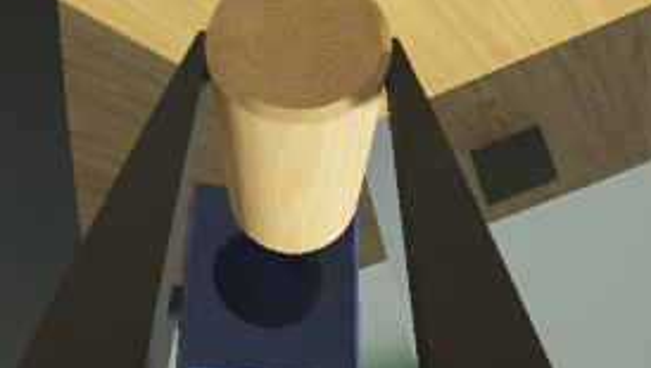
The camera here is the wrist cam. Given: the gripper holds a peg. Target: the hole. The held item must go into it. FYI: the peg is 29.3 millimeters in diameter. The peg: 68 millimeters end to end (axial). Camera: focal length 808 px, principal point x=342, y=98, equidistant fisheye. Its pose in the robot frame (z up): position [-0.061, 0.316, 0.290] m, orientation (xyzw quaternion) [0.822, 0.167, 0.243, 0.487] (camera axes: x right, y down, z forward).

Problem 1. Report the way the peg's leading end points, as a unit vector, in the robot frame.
[0.46, -0.89, 0.04]
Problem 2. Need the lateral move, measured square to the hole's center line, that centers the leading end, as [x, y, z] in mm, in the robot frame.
[-1.0, 0.1, 9.2]
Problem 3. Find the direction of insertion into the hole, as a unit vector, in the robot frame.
[0.24, -0.97, 0.03]
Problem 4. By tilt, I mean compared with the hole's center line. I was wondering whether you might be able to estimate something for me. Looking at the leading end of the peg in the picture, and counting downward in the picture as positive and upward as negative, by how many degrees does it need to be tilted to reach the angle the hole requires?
+3°
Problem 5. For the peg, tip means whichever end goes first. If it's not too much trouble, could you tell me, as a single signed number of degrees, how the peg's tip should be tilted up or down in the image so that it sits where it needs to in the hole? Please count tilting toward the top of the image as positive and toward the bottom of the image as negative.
-3°
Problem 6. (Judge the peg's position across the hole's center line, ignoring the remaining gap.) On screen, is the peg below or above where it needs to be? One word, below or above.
above
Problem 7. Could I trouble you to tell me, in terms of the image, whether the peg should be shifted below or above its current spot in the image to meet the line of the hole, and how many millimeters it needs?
Below, 9 mm
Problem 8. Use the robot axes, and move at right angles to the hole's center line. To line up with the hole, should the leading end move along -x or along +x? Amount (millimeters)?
-x, 1 mm
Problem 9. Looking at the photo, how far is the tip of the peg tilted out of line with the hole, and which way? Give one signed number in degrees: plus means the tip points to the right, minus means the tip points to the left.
13°
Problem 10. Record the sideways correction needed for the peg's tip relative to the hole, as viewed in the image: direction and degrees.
Left, 13°
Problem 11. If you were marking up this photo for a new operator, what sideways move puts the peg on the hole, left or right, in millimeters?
Right, 1 mm
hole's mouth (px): x=268, y=274
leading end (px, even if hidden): x=293, y=194
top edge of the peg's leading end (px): x=294, y=142
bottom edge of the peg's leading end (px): x=291, y=247
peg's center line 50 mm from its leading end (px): x=296, y=90
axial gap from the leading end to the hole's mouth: 32 mm
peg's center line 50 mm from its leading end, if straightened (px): x=360, y=83
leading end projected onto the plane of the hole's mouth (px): x=264, y=240
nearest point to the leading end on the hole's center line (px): x=298, y=231
